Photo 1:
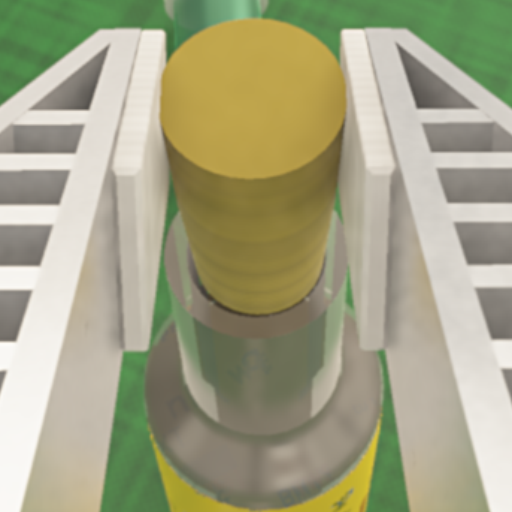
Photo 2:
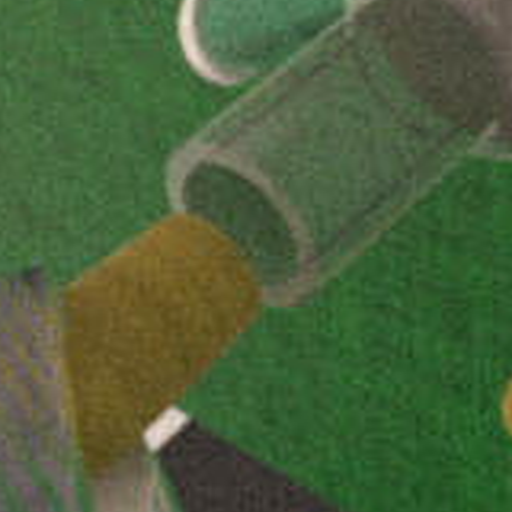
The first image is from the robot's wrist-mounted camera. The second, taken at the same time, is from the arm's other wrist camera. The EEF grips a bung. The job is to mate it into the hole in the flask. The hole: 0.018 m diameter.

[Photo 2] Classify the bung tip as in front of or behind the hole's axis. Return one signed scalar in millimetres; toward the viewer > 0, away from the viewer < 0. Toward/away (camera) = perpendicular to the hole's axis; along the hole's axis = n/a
4.9

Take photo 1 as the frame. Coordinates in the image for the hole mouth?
[256, 252]

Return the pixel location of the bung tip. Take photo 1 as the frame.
[259, 254]

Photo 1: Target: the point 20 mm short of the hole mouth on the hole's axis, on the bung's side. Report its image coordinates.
[252, 173]

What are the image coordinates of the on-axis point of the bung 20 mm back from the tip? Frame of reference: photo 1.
[255, 170]

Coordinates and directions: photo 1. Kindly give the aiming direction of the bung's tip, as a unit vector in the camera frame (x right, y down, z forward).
[0.02, 0.56, 0.83]

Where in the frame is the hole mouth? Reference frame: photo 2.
[238, 227]

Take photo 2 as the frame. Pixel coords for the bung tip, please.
[208, 269]

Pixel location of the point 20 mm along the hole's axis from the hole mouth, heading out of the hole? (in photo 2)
[122, 326]

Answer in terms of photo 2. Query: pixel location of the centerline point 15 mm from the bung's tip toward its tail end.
[116, 349]

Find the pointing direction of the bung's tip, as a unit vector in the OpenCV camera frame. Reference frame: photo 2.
[0.72, -0.61, 0.33]

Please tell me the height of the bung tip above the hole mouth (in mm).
9.4

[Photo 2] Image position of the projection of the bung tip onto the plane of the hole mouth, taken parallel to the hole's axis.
[263, 222]

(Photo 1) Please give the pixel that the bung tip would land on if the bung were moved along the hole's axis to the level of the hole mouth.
[260, 288]

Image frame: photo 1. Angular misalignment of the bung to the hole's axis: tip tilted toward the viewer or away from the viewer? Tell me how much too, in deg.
0°

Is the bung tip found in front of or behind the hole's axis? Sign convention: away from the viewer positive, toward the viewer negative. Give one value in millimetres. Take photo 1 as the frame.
-5.1

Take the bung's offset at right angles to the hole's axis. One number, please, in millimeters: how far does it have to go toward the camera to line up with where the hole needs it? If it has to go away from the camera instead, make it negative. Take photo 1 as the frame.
-5.1 mm
